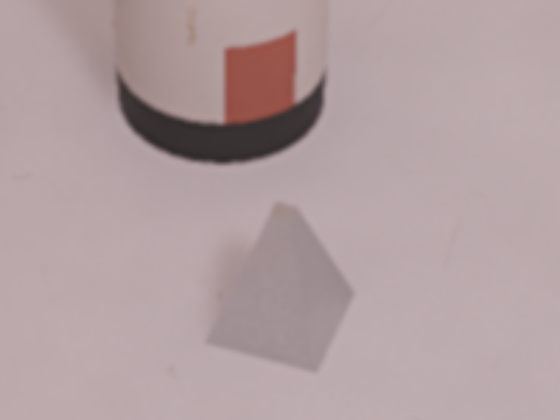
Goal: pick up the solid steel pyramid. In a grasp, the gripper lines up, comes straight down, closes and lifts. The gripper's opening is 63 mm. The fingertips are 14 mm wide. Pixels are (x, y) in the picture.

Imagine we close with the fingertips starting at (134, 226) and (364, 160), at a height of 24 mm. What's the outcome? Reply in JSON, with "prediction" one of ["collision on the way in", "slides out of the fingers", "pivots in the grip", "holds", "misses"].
{"prediction": "misses"}
